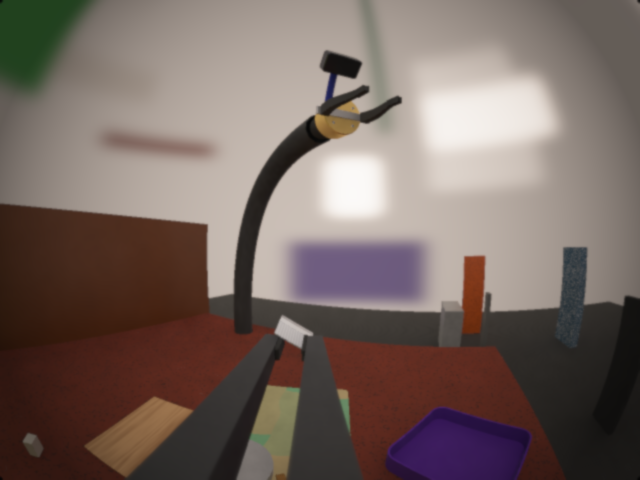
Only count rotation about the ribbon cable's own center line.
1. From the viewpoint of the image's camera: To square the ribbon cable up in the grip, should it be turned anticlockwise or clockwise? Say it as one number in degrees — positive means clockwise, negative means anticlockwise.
-32

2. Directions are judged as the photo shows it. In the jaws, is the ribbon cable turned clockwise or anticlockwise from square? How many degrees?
clockwise, 32°

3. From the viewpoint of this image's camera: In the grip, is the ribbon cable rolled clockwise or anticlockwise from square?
clockwise

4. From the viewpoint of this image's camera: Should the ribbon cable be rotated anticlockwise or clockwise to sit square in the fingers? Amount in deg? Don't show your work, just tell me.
anticlockwise, 32°
